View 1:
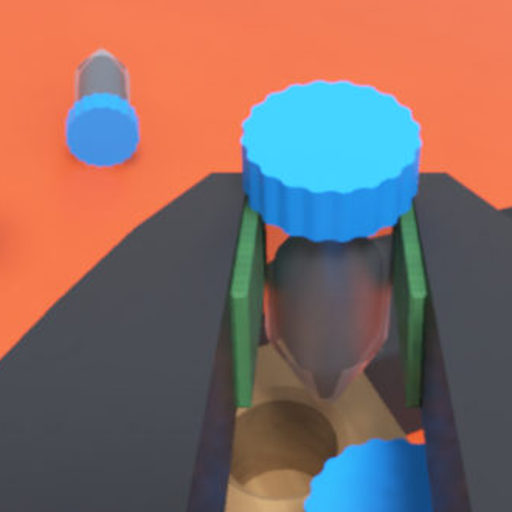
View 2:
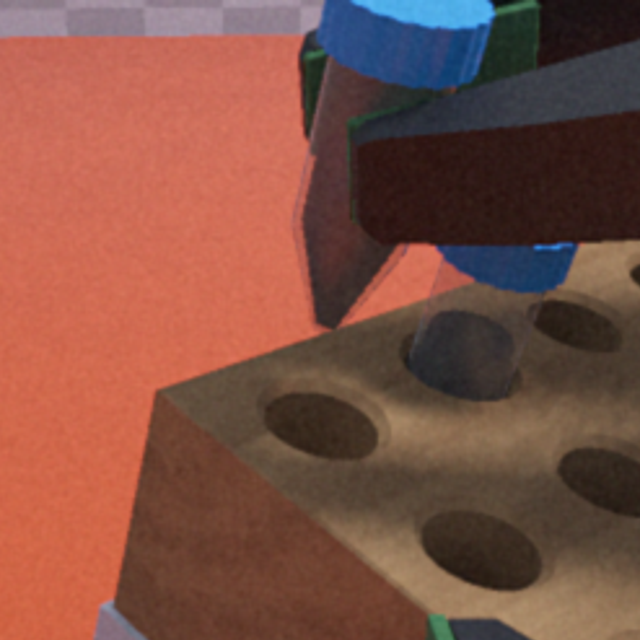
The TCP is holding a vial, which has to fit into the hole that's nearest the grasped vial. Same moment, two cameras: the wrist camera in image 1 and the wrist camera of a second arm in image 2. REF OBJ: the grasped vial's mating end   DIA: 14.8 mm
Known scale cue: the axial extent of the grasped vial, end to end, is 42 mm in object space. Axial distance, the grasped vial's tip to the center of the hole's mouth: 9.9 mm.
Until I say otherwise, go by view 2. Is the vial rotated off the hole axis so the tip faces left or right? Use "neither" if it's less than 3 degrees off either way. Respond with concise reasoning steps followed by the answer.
Tip at (325, 327)
30 mm back along its center line: (383, 102)
If it were straight, that would be at (388, 103)
The difference has a component of 5.2 px left
At about 8.66 px/mm, that's 5.2 / 8.66 = 0.6 mm
Its tail end leans asin(0.6 / 30) = 1° that way, so its tip points right
Answer: neither
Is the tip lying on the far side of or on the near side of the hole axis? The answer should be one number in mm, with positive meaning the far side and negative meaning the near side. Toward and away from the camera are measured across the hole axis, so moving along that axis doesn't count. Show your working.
View 2: tip at (325, 327), hole at (324, 417)
View 1: tip at (325, 392), hole at (280, 440)
Let g be the gap along the axis, d the offset away from view 2's camera, and s the offset to the right in view 2
s ≈ -3.1 mm
In view 2 it looks 11.1 mm out along the axis: 0.84 g + 0.54 d + 0.01 s = 11.1
In view 1 it looks 6.0 mm across the axis (right is positive): 0.86 d - 0.51 s = 6.0
Solving: g = 9.9 mm, d = 5.1 mm
Answer: 5.1
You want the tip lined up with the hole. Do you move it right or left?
right
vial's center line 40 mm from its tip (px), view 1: (330, 150)
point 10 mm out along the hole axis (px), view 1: (278, 394)
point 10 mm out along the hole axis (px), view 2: (343, 353)
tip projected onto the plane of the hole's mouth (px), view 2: (307, 390)
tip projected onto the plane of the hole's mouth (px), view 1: (325, 437)
